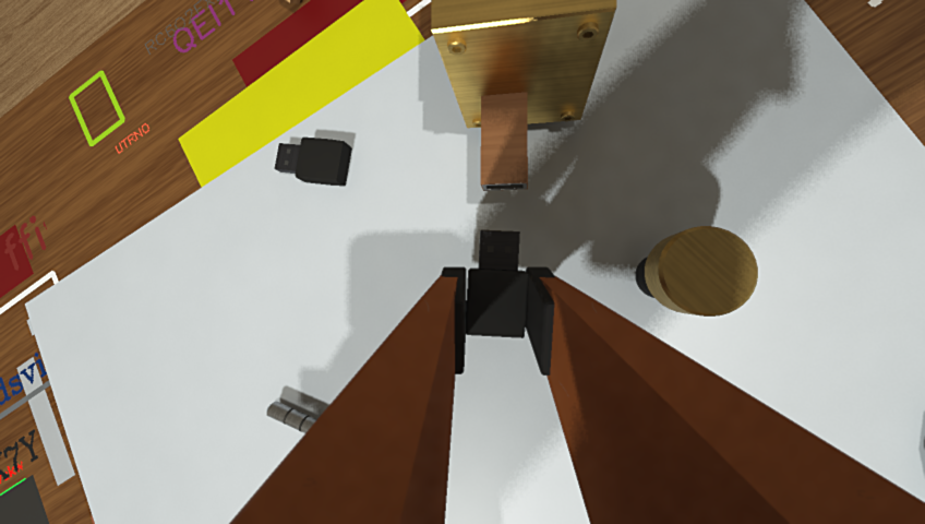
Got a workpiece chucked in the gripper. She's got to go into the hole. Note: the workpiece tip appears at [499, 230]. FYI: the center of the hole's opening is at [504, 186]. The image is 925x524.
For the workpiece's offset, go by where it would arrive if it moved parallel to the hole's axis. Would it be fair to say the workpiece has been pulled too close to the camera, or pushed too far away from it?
pulled
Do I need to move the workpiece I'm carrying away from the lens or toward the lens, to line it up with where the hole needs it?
I need to move it away from the lens.
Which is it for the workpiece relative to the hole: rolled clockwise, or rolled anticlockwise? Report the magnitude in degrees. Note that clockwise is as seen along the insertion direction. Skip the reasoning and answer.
8.4 degrees clockwise
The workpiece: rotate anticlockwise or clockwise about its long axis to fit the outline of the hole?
Anticlockwise
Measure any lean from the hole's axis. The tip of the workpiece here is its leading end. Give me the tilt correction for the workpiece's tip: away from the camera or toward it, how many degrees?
Away from the camera, 6.5°
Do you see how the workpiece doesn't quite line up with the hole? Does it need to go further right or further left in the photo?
It needs to go further right.
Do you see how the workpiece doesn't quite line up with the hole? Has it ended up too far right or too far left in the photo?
It's ended up too far left.
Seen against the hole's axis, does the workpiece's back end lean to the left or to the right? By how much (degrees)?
3.0 degrees left
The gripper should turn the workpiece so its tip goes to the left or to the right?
So the tip goes to the left.
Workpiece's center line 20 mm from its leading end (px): [496, 295]
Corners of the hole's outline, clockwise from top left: [485, 185], [523, 184], [523, 188], [487, 189]
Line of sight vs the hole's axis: 73.6 degrees
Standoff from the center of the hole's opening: 16.2 mm
